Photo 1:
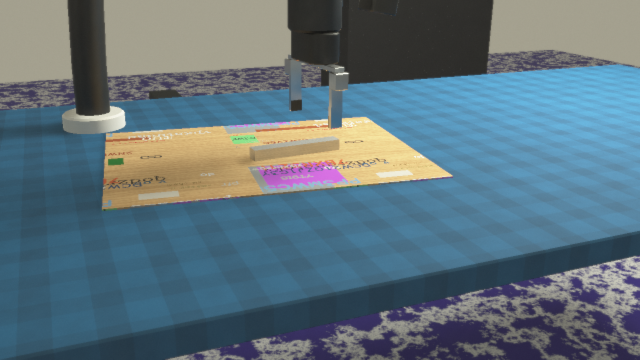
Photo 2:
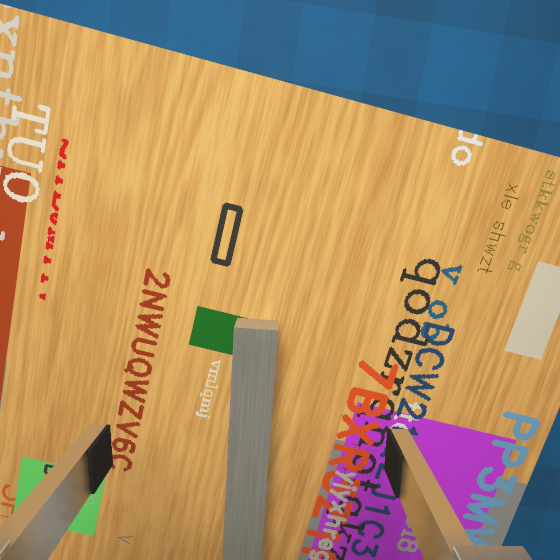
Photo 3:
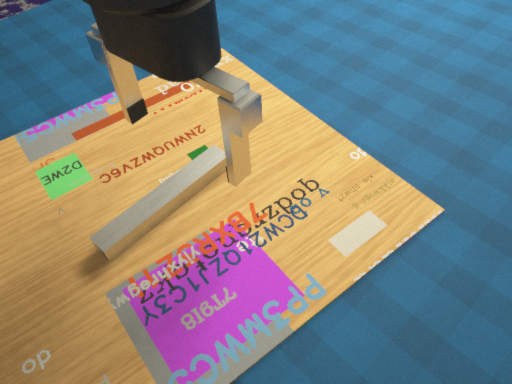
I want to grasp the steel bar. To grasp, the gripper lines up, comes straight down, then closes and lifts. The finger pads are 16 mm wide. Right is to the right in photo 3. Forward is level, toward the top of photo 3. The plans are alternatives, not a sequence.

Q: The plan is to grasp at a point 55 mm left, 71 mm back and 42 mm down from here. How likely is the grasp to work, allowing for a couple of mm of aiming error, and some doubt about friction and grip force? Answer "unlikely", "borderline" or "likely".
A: likely

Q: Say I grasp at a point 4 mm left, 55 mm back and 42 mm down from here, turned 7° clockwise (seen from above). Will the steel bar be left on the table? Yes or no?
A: No

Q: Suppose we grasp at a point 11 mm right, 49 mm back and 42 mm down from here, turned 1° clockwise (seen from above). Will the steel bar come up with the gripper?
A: No

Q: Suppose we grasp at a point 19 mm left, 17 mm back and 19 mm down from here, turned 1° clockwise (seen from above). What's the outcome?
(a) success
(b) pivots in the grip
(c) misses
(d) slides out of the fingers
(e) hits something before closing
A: c

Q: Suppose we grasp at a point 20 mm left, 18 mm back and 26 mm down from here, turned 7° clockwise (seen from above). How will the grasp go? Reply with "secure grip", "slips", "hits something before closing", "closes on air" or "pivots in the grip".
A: closes on air

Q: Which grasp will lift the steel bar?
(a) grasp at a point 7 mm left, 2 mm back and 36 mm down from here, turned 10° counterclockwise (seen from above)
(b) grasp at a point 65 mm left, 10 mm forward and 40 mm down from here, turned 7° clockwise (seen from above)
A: (a)

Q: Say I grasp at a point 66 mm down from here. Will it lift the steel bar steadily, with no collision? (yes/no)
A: no

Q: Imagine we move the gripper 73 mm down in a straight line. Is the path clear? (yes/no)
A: no
